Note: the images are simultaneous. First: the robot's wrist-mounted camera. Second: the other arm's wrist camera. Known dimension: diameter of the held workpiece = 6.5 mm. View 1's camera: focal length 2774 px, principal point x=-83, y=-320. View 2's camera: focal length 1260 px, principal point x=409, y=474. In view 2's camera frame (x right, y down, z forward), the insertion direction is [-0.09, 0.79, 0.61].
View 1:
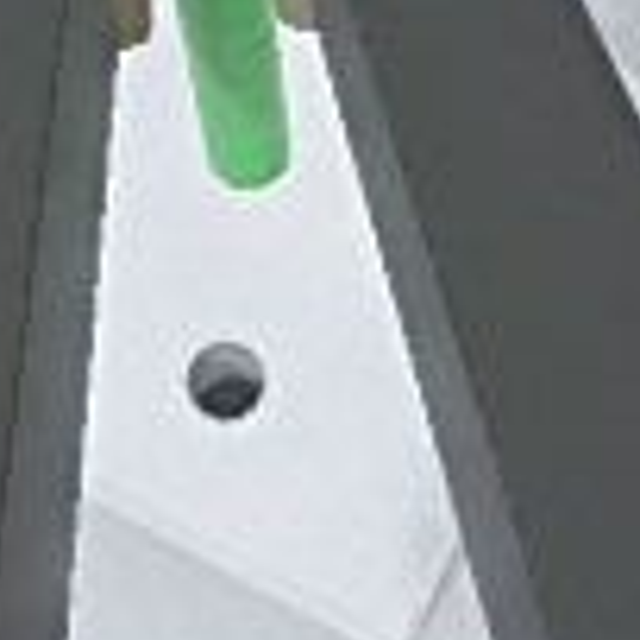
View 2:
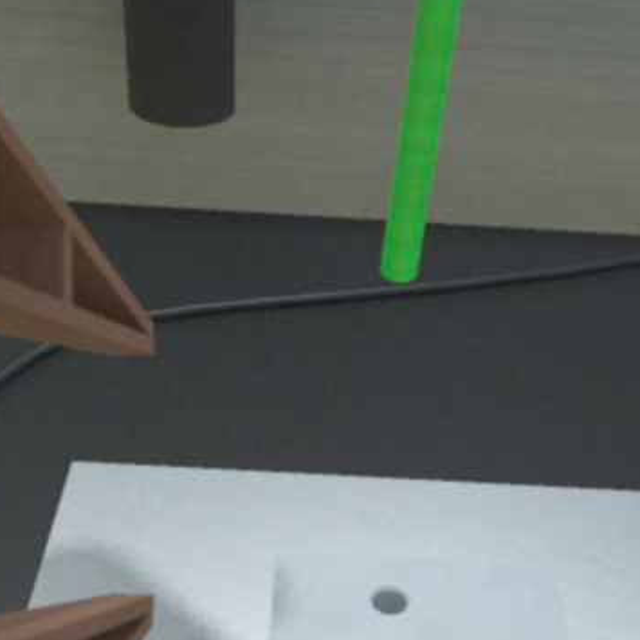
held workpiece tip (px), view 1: x=248, y=148
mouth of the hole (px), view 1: x=225, y=378
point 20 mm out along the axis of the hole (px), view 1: x=214, y=336
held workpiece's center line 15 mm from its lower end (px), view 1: x=236, y=71
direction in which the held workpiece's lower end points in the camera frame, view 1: [0.16, 0.49, 0.86]
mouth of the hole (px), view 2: x=389, y=600
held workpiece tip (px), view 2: x=398, y=272
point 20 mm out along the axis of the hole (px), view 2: x=397, y=530
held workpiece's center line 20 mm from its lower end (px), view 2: x=413, y=170
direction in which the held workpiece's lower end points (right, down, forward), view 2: [-0.14, 0.75, 0.65]
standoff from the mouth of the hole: 82.4 mm
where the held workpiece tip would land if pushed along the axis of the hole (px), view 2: x=366, y=609
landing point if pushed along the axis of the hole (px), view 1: x=285, y=375

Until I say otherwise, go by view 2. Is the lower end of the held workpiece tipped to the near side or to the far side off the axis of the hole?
far side

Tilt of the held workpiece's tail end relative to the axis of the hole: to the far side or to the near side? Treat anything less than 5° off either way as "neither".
neither

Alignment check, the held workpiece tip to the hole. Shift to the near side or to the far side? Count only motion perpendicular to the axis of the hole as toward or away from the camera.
far side

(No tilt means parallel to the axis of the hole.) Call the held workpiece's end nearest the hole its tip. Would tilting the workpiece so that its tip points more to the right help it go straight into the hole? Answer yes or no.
yes
